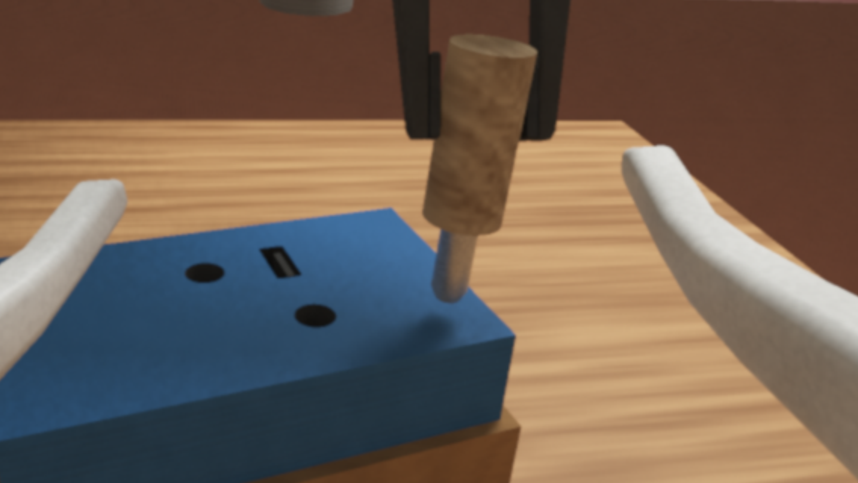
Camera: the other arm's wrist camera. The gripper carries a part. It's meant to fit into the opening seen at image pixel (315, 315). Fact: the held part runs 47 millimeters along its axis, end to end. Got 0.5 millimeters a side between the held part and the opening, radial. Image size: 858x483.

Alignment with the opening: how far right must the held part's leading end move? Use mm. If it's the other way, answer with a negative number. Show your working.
Leading end at [447, 296], opening at [315, 315]
Gap along the axis ≈ 4.3 mm
Pushed straight in, it lands at [444, 316]
Its miss has a component of 128.8 px right
Scale that way ≈ 5.37 px/mm
Offset = 128.8 / 5.37 = 24.0 mm
Answer: -24.0

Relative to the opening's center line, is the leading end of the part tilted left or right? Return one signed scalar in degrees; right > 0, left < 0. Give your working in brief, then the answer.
Leading end at [447, 296]
30 mm back along its center line: [475, 145]
If it were straight, that would be at [468, 147]
The difference has a component of 6.9 px right
At about 5.88 px/mm, that's 6.9 / 5.88 = 1.2 mm
Its upper end leans asin(1.2 / 30) = 2° that way, so its leading end points left
Answer: -2

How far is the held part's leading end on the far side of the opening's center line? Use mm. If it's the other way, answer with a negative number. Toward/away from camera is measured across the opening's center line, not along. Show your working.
Leading end at [447, 296], opening at [315, 315]
Gap along the axis ≈ 4.3 mm
Pushed straight in, it lands at [444, 316]
Its miss has a component of 12.9 px to the far side
Scale that way ≈ 2.97 px/mm
Offset = 12.9 / 2.97 = 4.3 mm
Answer: 4.3

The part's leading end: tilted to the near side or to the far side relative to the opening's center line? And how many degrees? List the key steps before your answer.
Leading end at [447, 296]
30 mm back along its center line: [475, 145]
If it were straight, that would be at [468, 147]
The difference has a component of 2.6 px to the far side
At about 2.2 px/mm, that's 2.6 / 2.2 = 1.2 mm
Its upper end leans asin(1.2 / 30) = 2° that way, so its leading end points to the near side
Answer: 2° to the near side
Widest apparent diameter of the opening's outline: 42 px
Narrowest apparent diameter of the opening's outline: 24 px
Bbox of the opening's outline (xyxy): [294, 303, 336, 327]
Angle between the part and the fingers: 24°
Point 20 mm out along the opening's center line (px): [321, 219]
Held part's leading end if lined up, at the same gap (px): [316, 295]
